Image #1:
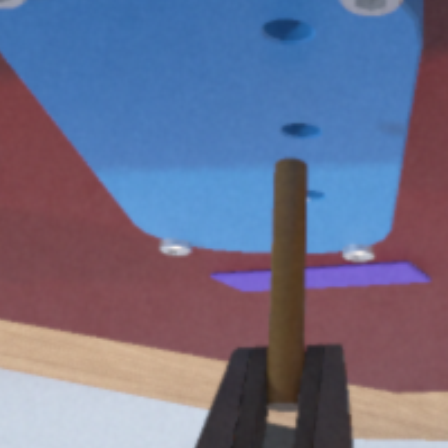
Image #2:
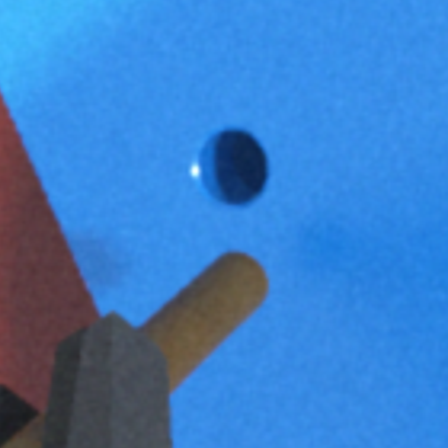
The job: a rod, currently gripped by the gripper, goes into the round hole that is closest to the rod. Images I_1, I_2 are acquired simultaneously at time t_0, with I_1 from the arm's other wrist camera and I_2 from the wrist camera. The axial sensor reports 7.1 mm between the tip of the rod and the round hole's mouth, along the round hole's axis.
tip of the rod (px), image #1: (290, 166)
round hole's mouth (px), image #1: (300, 131)
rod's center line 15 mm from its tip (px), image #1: (288, 283)
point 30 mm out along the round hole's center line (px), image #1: (290, 365)
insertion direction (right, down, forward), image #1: [0.04, -0.98, 0.18]
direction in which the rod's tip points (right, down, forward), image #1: [0.01, -0.94, 0.34]
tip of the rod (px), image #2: (238, 282)
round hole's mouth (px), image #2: (230, 167)
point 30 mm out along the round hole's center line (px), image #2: (1, 237)
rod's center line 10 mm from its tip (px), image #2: (177, 339)
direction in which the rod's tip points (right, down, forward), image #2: [0.40, -0.33, 0.85]
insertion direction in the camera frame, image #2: [0.45, -0.17, 0.88]
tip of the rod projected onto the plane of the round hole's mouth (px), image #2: (281, 263)
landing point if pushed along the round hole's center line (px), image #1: (293, 109)

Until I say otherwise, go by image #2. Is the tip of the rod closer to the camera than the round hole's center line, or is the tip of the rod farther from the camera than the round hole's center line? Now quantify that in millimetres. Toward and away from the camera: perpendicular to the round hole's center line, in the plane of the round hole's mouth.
1.1 mm closer

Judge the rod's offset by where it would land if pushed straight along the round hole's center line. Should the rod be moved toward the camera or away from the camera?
away from the camera

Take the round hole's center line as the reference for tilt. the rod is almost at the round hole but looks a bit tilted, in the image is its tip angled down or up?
its tip is angled up.

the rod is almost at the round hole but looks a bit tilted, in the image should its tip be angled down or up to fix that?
its tip should be angled down.
